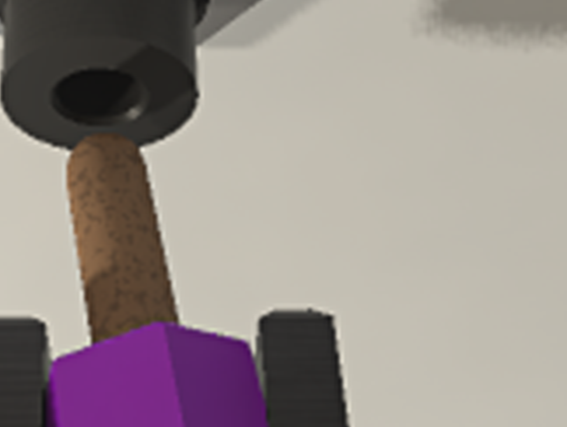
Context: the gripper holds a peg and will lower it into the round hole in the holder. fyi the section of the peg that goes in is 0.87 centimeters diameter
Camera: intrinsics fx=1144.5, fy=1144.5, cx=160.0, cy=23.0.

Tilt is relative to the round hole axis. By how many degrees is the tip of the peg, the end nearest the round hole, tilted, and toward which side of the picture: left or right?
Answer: 9° to the left
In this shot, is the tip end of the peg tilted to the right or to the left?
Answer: It's tilted to the left.
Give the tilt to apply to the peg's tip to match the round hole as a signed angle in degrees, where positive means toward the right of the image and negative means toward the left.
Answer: +9°
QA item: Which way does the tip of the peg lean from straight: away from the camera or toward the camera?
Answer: The tip leans 2° away from the camera.
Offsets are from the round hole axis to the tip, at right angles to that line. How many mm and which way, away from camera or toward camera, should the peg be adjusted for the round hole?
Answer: 4 mm toward the camera.
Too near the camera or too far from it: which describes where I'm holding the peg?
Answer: Too far from it.
